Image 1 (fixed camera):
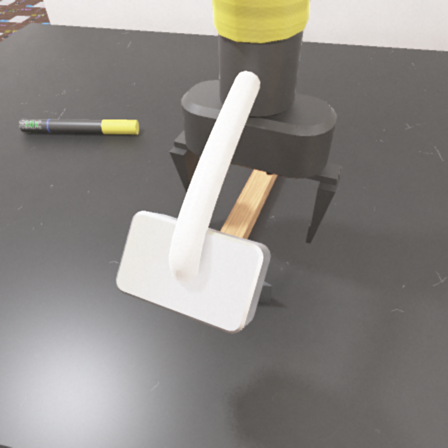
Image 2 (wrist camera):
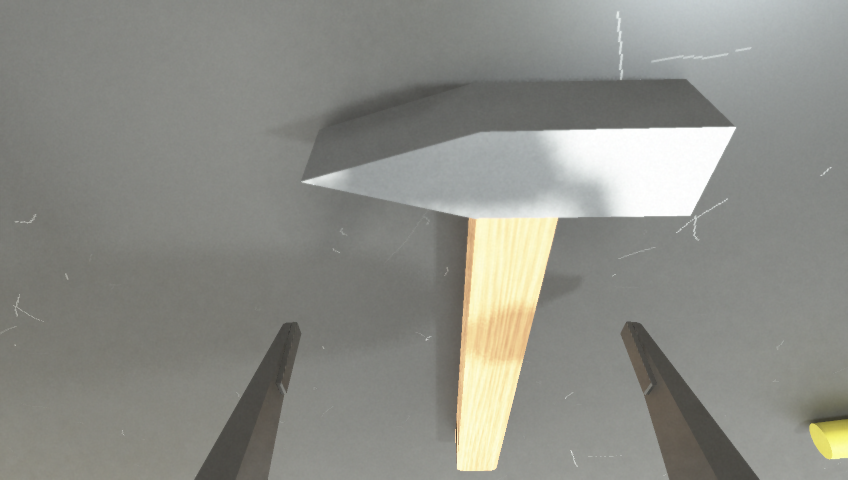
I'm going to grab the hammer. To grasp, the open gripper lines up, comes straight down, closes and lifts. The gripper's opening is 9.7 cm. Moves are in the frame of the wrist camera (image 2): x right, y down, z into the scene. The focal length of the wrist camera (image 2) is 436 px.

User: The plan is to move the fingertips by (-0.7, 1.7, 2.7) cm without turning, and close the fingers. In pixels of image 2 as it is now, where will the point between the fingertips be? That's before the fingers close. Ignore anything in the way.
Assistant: (435, 358)

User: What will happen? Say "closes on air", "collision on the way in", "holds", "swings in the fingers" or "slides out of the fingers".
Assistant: swings in the fingers

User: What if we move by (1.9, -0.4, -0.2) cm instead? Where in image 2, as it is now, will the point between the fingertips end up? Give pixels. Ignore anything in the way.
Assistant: (523, 316)
